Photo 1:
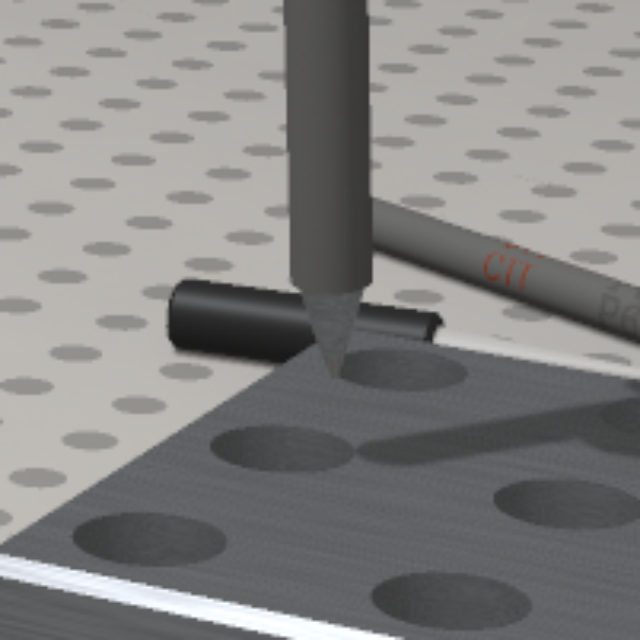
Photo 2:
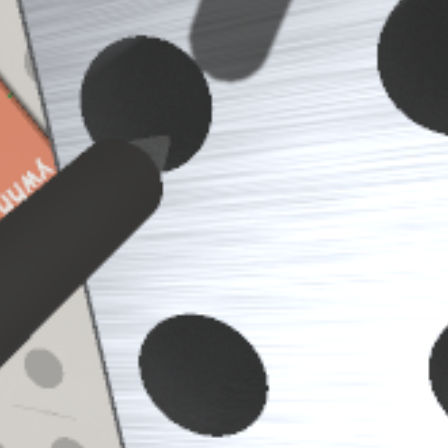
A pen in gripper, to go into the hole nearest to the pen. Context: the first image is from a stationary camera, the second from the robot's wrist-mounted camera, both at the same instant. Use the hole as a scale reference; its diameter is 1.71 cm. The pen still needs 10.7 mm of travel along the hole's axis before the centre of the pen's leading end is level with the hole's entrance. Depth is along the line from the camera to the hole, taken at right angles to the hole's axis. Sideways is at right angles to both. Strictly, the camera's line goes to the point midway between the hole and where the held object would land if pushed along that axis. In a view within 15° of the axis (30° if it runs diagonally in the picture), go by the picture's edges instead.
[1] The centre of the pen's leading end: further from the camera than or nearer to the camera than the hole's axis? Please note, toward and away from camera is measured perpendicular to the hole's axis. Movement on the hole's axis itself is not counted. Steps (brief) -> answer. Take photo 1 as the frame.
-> Photo 1: leading end at x=333, y=376, hole at x=282, y=449
Photo 2: leading end at x=166, y=139, hole at x=143, y=106
Let g be the gap along the axis, d the offset away from photo 1's camera, and s the offset to the right in photo 1
s ≈ 5.5 mm
In photo 1 it looks 8.6 mm out along the axis: 0.95 g + 0.32 d = 8.6
In photo 2 it looks 4.4 mm across the axis (down is positive): -1.0 d - 0.08 s = 4.4
Solving: g = 10.7 mm, d = -4.8 mm
So: Nearer
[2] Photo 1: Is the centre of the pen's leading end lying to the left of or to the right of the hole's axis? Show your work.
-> Leading end at x=333, y=376, hole at x=282, y=449
Gap along the axis ≈ 10.7 mm
Pushed straight in, it lands at x=329, y=465
Its miss has a component of 47.7 px to the right
Scale that way ≈ 8.62 px/mm
Offset = 47.7 / 8.62 = 5.5 mm
So: Right
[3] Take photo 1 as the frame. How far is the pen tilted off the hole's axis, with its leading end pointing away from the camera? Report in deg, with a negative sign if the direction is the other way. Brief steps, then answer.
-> If it were straight, the pen would be seen about 72° from end-on
It's seen about 67° from end-on
Its tail end leans 72 - 67 = 5° nearer to the camera, so its leading end points further from the camera
So: 5
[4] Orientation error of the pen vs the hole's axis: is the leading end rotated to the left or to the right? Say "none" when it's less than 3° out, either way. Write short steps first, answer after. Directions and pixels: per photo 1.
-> Leading end at x=333, y=376
30 mm back along its center line: x=328, y=131
If it were straight, that would be at x=347, y=124
The difference has a component of 18.1 px to the left
At about 8.9 px/mm, that's 18.1 / 8.9 = 2.0 mm
Its tail end leans asin(2.0 / 30) = 4° that way, so its leading end points to the right
So: Right
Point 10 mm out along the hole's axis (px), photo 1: x=286, y=367
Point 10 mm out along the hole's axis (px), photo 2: x=107, y=126
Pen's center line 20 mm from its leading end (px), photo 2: x=84, y=213
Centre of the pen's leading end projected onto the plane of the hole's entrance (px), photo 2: x=202, y=116
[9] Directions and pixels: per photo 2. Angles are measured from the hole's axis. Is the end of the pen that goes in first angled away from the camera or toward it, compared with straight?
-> toward
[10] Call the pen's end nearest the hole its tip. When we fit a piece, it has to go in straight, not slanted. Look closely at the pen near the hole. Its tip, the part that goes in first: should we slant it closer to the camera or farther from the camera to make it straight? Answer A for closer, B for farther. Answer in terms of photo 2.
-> B
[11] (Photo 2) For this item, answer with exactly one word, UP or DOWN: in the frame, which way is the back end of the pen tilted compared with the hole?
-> DOWN
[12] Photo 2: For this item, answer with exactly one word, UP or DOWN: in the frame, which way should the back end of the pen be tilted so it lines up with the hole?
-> UP
